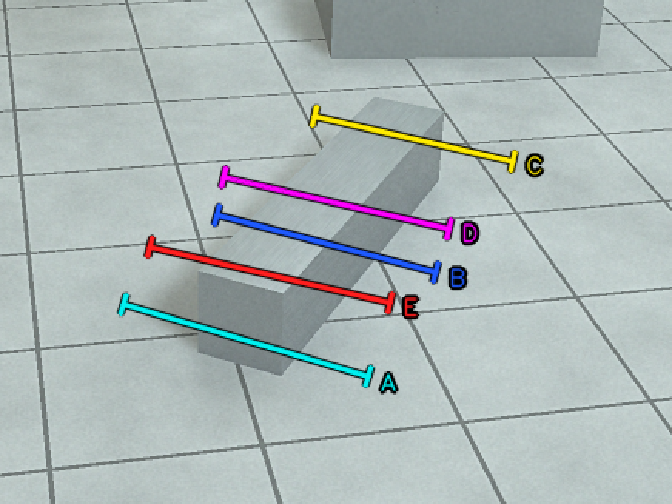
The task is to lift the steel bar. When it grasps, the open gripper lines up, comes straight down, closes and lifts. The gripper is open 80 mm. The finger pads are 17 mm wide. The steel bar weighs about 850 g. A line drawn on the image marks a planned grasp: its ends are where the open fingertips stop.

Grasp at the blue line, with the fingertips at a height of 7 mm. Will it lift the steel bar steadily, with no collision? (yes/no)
yes
